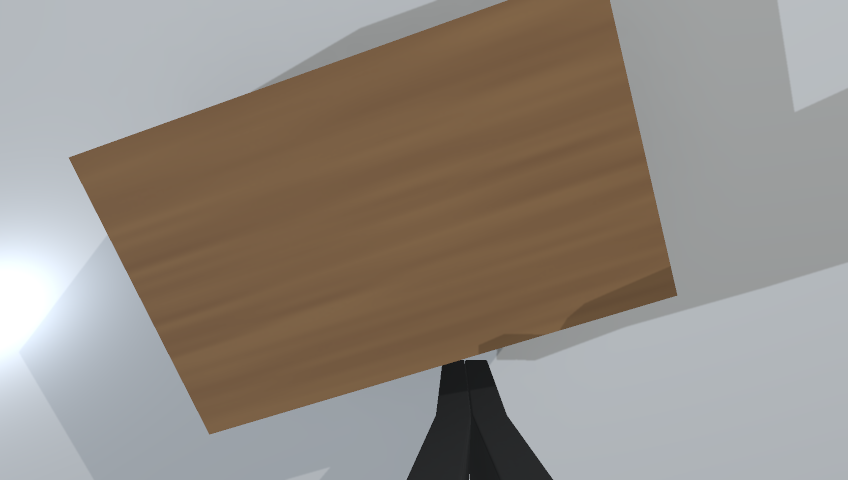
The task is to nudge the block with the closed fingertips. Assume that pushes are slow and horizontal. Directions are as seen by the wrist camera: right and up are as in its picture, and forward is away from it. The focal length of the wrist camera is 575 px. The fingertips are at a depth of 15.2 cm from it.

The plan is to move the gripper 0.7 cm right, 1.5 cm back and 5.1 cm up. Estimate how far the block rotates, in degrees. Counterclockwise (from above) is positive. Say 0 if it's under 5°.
29

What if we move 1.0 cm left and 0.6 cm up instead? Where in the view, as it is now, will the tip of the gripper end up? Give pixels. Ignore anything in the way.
(425, 367)

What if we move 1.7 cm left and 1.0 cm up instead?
(398, 351)
